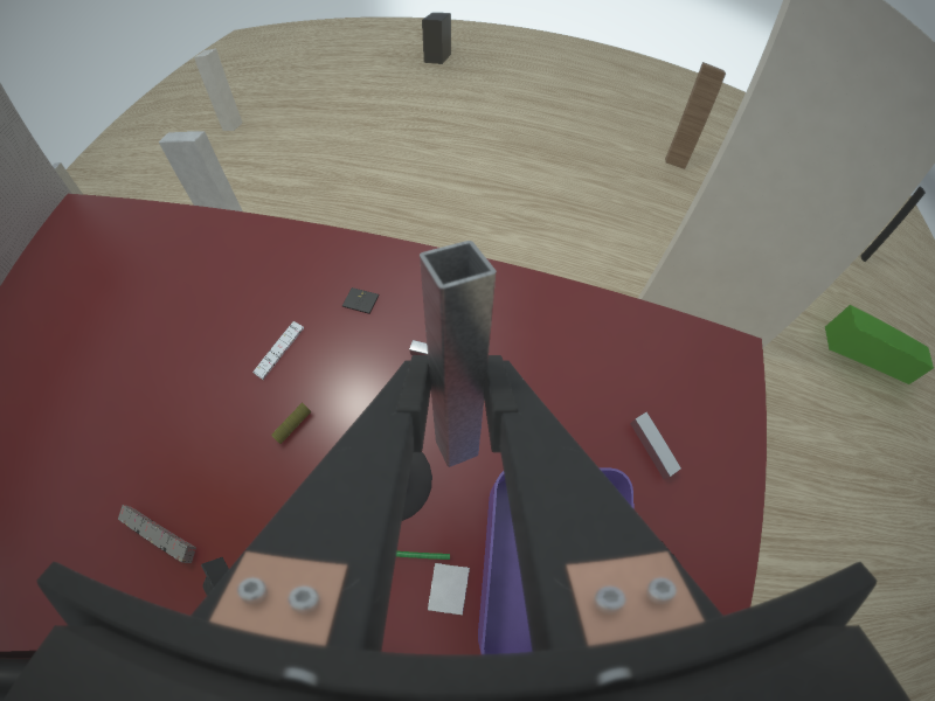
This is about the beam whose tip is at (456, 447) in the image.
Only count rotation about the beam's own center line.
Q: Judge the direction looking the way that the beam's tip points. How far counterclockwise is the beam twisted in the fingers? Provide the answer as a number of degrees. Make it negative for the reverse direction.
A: 23.7
